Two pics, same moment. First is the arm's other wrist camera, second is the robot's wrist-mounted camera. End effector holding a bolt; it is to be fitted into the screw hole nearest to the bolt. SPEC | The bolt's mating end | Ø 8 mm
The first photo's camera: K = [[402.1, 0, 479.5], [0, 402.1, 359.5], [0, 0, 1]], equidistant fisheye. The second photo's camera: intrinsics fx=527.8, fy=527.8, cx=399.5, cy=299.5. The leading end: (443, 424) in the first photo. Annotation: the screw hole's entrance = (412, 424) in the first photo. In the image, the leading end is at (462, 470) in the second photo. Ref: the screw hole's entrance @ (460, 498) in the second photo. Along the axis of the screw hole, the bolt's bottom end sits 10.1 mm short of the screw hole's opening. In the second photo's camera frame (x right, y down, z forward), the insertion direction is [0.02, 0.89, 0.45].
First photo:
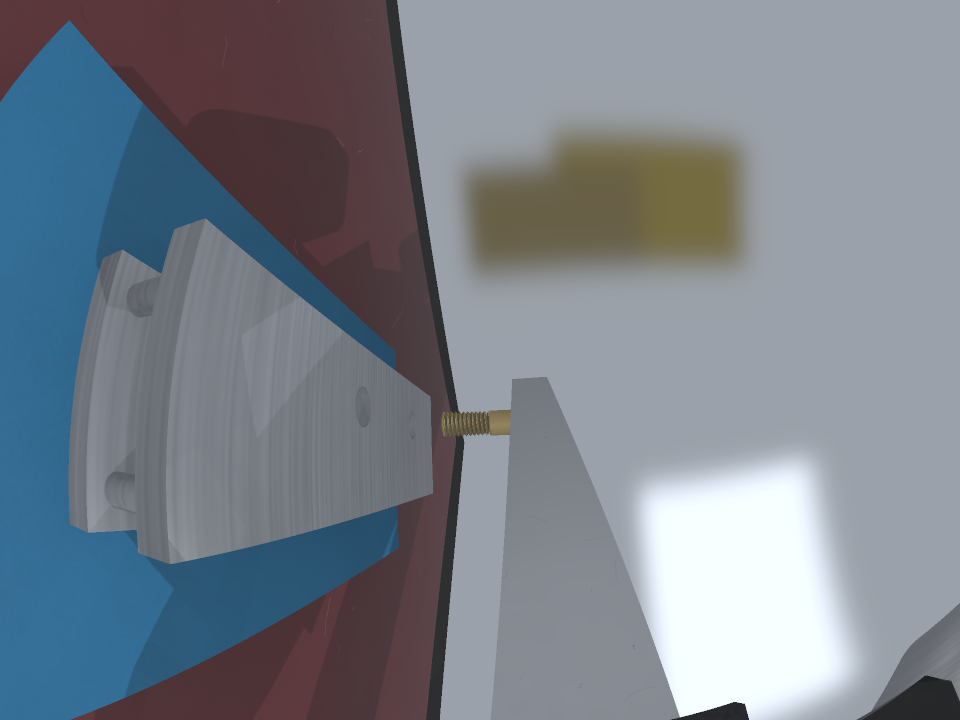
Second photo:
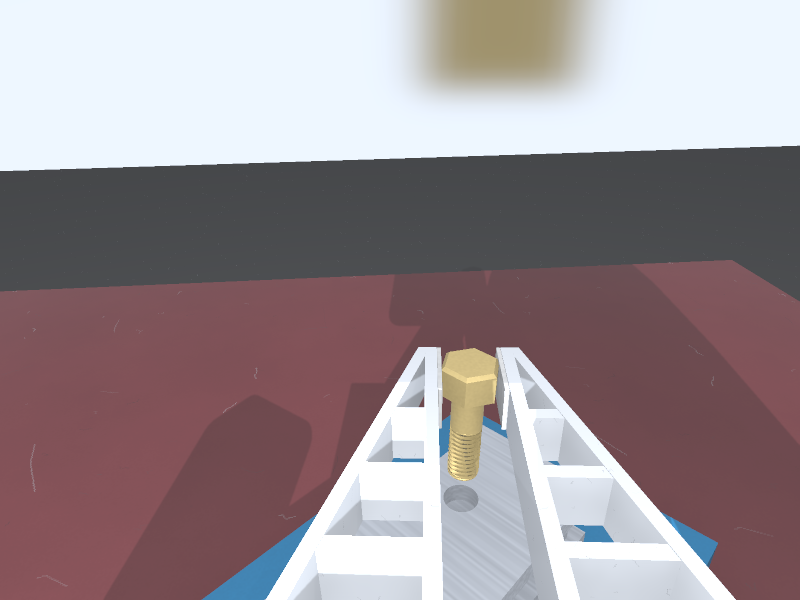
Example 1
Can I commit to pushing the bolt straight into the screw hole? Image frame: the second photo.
Yes. It's lined up and straight, so guide it straight in.
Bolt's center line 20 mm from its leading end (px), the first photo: (507, 422)
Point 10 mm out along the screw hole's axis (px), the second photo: (462, 469)
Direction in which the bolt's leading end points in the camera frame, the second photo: [0.00, 0.89, 0.45]
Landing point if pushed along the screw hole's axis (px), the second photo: (461, 498)
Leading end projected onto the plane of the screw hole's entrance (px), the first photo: (412, 425)
